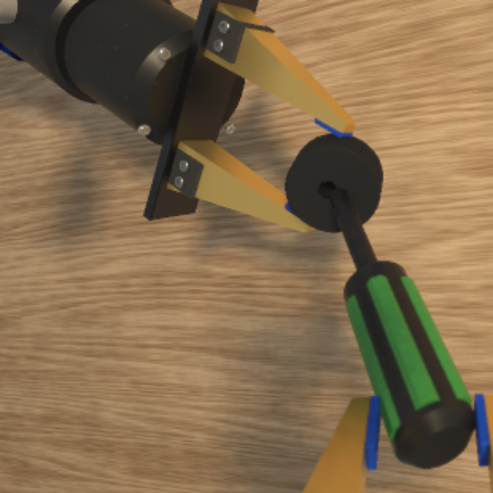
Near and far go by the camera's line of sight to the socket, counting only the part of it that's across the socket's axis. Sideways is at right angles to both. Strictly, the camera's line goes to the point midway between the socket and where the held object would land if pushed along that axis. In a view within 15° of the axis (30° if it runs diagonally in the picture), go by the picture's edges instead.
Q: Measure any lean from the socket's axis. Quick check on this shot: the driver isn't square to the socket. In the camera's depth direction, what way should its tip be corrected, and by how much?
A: Away from the camera, 3°

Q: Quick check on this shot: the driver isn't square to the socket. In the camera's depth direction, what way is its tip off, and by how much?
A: Toward the camera, 3°

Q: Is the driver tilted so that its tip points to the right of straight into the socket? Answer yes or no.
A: no

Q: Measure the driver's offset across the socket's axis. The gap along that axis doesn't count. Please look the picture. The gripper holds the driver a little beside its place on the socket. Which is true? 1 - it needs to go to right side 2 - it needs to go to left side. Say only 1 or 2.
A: 2

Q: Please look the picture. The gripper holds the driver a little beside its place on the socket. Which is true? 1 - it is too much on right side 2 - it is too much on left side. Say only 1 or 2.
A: 1

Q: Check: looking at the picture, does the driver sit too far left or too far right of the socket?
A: Too far right
